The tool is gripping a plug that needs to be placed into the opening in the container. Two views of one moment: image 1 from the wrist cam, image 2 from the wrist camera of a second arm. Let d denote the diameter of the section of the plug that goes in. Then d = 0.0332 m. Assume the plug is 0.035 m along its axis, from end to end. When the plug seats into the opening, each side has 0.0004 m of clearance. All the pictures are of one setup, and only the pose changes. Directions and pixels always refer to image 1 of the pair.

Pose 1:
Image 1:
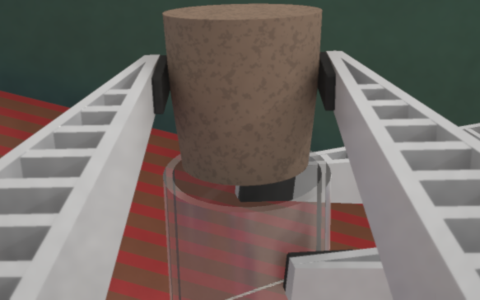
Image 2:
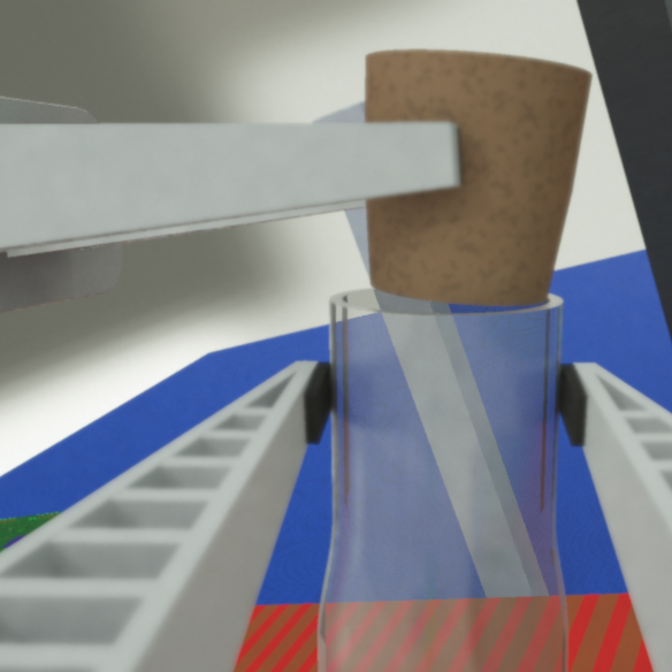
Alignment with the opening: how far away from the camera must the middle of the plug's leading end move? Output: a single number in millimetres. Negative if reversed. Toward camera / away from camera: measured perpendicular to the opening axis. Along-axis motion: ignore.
-2.0
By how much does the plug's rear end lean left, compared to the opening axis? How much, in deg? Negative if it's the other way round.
0.0
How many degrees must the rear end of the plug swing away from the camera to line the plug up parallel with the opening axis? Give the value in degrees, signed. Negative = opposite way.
-4.5
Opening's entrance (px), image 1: (246, 170)
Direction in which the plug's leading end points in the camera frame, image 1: [0.02, 0.99, 0.17]

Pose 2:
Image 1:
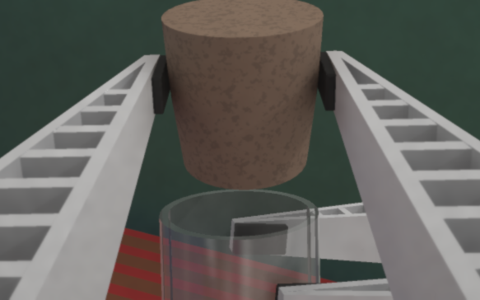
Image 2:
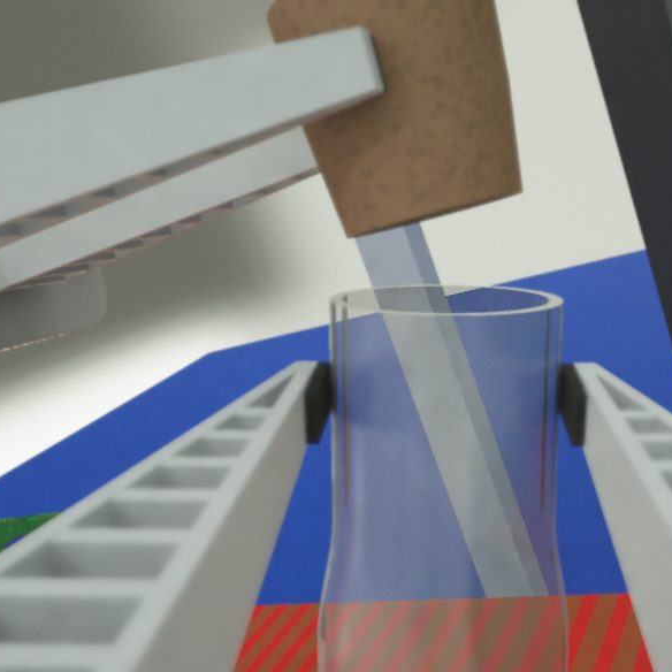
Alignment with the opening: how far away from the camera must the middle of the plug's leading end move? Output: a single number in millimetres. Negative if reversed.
+1.5
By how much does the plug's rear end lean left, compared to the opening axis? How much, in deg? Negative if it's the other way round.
0.0
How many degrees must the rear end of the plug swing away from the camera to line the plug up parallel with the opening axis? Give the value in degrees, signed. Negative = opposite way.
+15.5
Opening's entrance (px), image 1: (239, 211)
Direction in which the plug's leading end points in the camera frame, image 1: [0.02, 0.95, 0.32]

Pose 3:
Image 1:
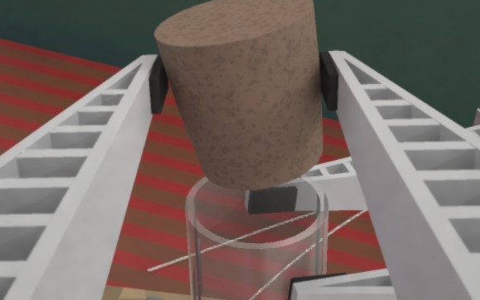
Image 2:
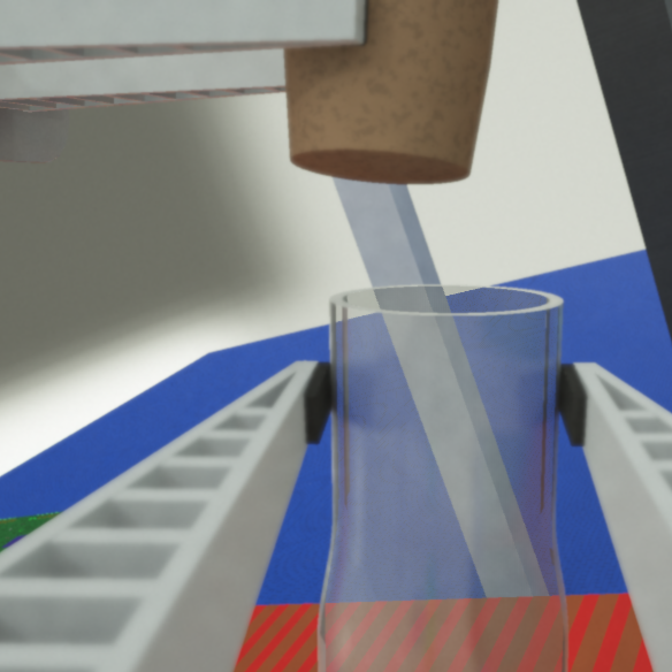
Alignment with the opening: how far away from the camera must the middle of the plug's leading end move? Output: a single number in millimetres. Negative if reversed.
+10.7
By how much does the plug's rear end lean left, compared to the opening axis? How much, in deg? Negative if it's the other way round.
+9.8
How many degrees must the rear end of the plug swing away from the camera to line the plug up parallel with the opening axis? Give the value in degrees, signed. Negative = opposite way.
-0.8
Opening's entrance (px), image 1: (256, 201)
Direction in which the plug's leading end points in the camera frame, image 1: [0.19, 0.92, 0.34]

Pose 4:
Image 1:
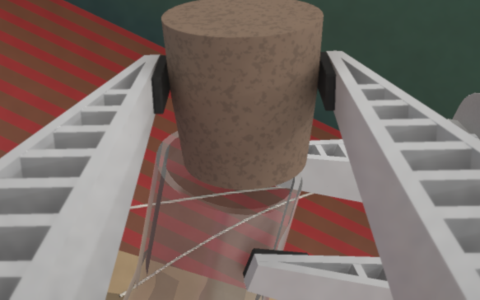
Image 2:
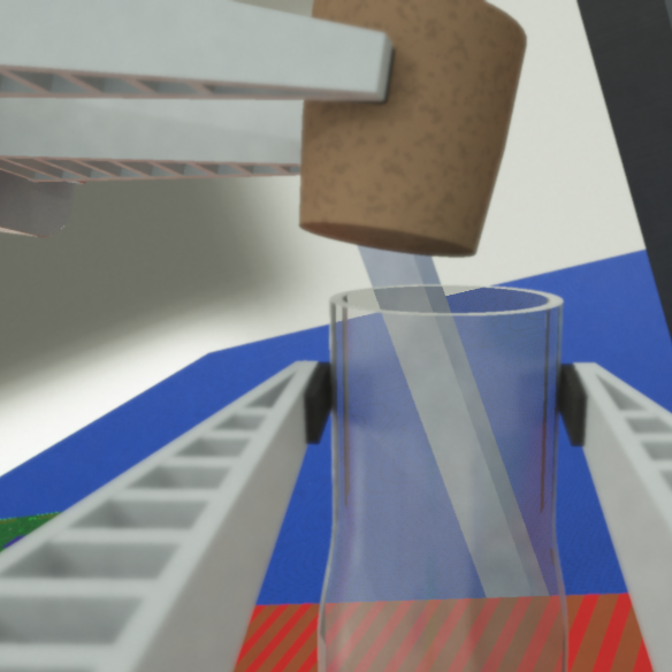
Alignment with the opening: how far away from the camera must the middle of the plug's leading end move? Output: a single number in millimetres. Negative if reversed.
+9.0
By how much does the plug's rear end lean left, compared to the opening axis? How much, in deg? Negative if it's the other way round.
+13.2
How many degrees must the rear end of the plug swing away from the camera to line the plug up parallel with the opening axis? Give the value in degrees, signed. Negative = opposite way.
-3.7
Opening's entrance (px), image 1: (230, 165)
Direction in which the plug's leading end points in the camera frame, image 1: [0.02, 0.95, 0.32]

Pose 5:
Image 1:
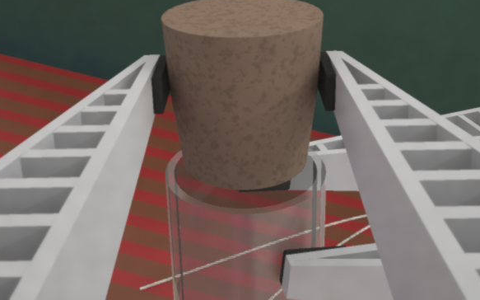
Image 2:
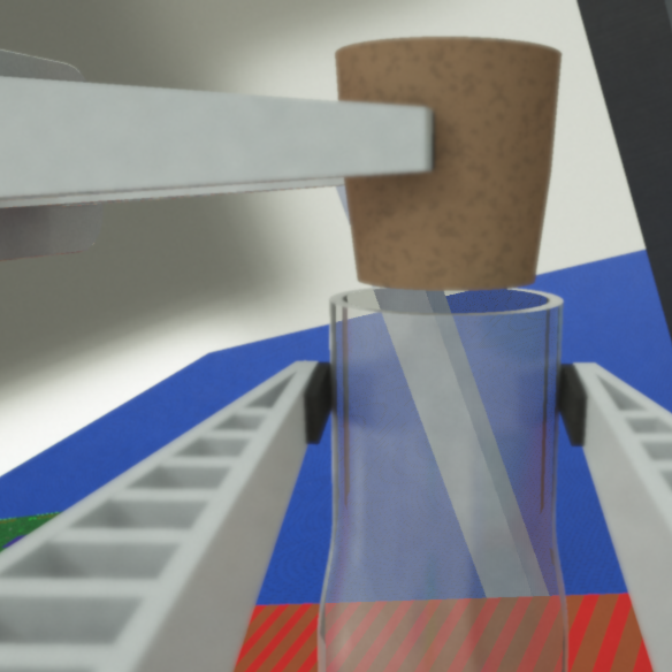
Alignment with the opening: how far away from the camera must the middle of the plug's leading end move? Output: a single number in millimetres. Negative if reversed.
0.0
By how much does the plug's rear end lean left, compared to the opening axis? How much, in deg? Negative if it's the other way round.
0.0
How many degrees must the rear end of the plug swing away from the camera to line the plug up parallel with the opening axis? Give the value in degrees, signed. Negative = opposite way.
0.0
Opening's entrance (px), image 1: (245, 168)
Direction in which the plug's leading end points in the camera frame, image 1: [0.02, 0.95, 0.32]

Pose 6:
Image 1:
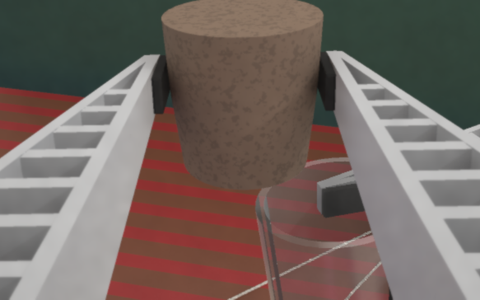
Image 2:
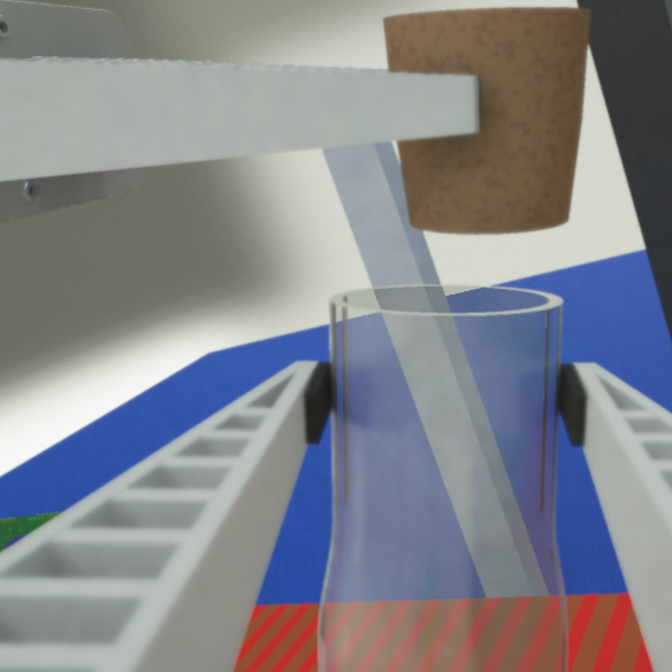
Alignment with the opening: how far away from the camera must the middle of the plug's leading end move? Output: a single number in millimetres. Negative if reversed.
-3.1
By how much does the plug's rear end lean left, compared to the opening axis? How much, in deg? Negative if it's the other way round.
-7.6
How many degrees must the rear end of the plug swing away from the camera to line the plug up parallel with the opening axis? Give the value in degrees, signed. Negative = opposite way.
+0.5
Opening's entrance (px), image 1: (335, 197)
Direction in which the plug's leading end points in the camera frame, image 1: [0.02, 0.95, 0.32]
